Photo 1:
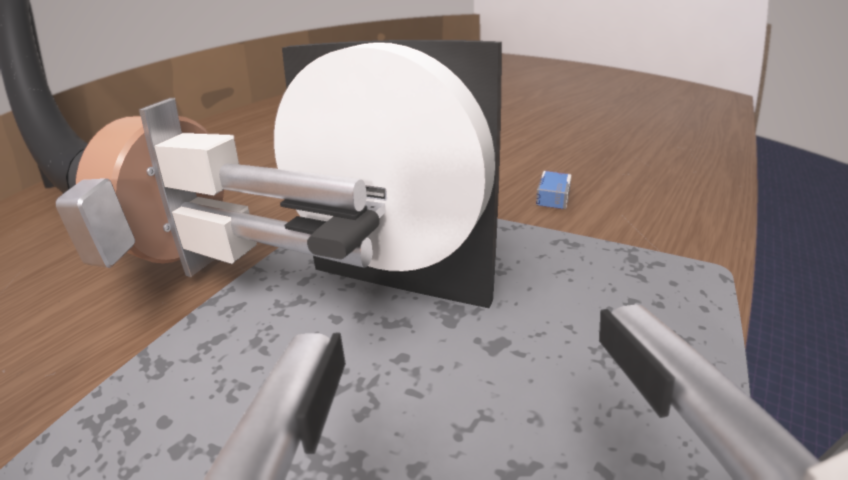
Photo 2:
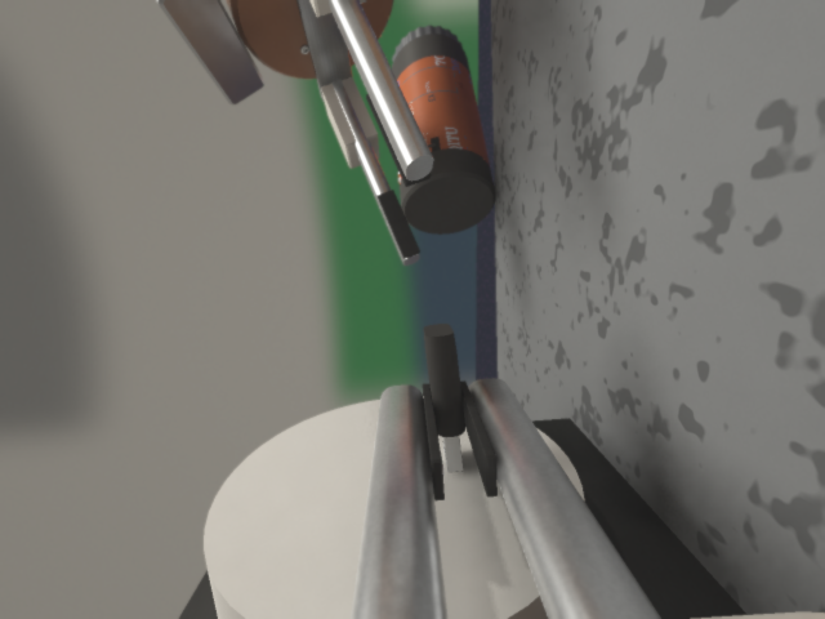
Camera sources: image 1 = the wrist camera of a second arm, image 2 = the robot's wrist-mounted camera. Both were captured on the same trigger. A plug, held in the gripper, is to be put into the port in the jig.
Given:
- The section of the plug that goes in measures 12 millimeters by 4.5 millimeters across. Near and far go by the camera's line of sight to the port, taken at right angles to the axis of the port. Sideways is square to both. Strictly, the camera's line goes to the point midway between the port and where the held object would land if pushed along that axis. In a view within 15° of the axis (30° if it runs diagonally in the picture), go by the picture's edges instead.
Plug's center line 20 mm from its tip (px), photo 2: (445, 397)
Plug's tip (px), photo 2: (453, 461)
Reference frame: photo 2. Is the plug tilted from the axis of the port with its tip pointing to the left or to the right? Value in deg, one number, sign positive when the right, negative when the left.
3
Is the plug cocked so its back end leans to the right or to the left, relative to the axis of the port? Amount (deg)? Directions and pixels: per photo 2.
Left, 3 deg
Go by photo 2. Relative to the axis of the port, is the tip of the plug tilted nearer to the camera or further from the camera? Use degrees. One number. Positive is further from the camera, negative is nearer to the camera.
-2
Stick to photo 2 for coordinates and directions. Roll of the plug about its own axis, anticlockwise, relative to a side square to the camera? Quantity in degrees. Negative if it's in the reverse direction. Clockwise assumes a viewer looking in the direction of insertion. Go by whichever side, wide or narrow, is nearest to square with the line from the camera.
3
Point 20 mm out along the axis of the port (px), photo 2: (427, 401)
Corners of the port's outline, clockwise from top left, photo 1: (360, 185), (385, 189), (385, 199), (361, 195)
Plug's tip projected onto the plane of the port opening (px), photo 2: (453, 462)
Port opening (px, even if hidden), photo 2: (432, 463)
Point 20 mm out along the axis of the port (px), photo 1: (349, 212)
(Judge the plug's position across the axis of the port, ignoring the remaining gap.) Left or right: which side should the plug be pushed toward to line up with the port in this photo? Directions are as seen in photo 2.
left
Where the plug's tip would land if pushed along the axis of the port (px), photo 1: (373, 205)
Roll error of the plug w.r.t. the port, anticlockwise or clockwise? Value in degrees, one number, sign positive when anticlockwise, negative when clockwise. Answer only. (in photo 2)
0
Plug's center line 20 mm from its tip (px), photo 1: (351, 224)
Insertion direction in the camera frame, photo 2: [0.08, 0.98, 0.19]
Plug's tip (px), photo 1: (373, 206)
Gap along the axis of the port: 0 mm
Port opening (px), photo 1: (372, 192)
